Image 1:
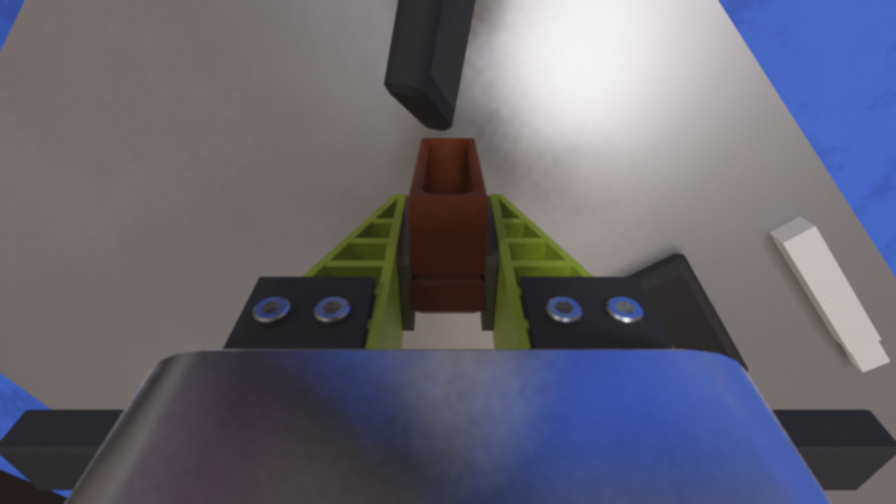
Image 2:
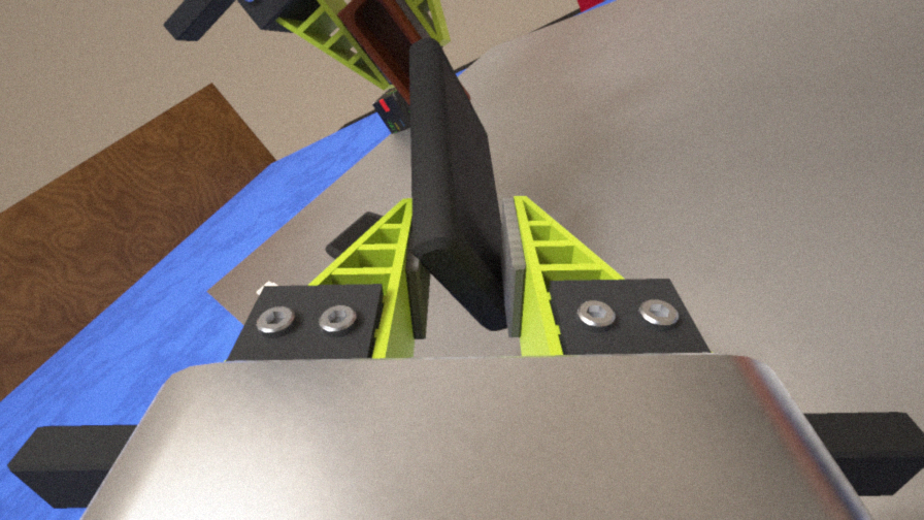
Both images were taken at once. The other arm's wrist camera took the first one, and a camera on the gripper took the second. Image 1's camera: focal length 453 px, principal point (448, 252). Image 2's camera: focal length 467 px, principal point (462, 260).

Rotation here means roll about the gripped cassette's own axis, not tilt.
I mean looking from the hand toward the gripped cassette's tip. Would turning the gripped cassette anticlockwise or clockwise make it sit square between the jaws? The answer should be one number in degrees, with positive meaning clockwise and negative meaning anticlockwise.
+23
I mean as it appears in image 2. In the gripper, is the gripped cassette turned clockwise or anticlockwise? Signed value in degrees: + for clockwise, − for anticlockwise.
-23
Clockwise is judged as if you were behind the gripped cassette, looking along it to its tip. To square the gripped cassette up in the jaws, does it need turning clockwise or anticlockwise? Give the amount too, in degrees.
23° clockwise
